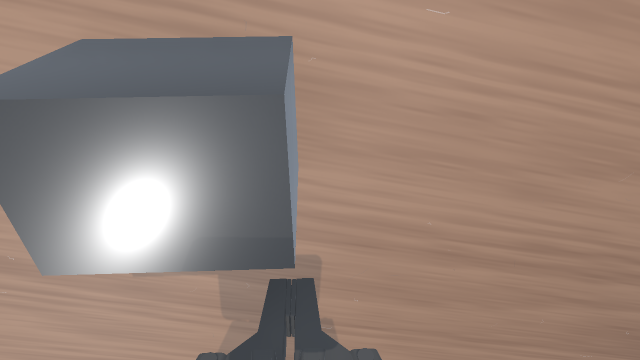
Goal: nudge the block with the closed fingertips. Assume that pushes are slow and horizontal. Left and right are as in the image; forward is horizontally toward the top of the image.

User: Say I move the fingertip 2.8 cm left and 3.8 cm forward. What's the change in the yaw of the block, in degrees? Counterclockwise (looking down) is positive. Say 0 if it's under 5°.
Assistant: 0

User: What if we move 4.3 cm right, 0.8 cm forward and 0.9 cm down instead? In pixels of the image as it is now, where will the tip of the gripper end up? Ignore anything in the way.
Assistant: (408, 252)

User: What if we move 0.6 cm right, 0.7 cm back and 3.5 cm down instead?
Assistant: (308, 238)

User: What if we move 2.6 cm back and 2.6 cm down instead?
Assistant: (296, 282)

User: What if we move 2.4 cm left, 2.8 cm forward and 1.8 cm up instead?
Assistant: (201, 272)

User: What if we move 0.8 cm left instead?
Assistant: (270, 290)

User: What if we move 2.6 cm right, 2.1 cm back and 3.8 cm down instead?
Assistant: (352, 255)

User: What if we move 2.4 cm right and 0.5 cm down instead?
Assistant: (357, 278)
